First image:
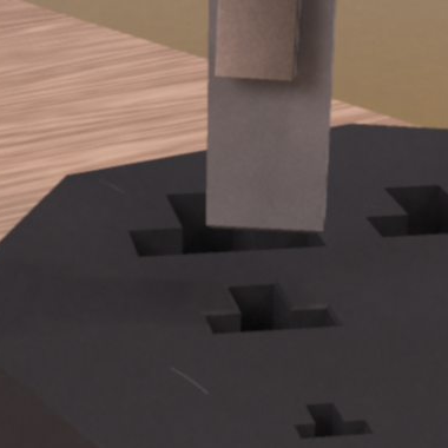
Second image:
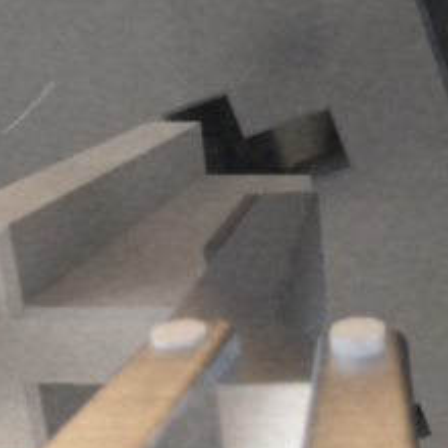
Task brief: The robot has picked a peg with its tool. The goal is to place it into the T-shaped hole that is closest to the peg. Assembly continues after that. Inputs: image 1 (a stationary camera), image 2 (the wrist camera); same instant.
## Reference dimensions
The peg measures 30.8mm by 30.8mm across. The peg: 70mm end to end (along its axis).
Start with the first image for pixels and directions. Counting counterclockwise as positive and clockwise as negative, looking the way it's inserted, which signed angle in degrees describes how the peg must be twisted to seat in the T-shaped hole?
18°

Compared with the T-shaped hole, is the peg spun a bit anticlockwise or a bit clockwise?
clockwise

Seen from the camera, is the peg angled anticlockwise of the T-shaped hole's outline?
No

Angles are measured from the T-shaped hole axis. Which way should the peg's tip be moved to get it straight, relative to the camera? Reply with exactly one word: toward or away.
toward

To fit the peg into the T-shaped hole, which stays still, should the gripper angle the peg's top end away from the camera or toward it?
Angle the top end 2 degrees away from the camera.

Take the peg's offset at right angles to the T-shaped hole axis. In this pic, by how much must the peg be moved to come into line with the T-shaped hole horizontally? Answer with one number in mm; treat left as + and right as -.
+0.9 mm

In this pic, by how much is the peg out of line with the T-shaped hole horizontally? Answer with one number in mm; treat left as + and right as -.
-0.9 mm

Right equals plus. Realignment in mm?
-0.9 mm
